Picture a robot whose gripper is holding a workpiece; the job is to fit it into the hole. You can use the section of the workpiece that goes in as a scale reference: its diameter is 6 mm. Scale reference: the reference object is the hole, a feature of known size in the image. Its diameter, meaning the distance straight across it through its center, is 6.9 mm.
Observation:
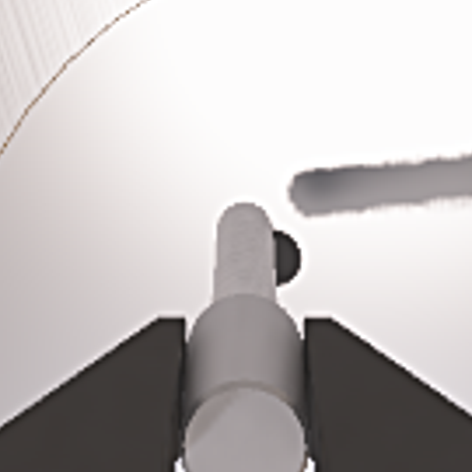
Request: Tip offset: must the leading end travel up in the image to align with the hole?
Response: no

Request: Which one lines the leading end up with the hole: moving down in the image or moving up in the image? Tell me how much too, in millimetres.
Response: down, 6.5 mm

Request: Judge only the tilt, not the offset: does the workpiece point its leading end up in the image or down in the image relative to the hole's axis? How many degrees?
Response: 0 deg

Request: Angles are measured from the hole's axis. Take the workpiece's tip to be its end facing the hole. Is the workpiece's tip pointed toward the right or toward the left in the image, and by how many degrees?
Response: Toward the left, 16°

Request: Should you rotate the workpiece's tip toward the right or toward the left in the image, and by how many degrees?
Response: Toward the right, 16°

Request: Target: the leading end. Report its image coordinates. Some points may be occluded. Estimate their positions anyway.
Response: (244, 228)

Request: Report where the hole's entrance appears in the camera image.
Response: (273, 257)

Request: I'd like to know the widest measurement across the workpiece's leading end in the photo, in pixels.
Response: 46 px

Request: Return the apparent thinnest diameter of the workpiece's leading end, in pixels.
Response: 44 px

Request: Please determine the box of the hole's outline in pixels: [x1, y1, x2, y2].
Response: [244, 227, 302, 286]

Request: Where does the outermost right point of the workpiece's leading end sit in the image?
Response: (267, 228)

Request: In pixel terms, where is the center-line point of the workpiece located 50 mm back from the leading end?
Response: (244, 353)

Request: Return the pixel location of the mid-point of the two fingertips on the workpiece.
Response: (244, 337)

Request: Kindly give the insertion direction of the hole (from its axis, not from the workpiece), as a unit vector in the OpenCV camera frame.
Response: [0.27, -0.20, 0.94]

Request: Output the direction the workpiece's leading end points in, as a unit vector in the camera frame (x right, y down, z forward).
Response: [0.00, -0.21, 0.98]

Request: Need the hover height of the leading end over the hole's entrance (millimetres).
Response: 14.7 mm

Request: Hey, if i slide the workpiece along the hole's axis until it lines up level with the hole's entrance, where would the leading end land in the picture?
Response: (280, 202)

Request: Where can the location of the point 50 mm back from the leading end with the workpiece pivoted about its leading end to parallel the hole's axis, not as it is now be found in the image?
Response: (83, 346)
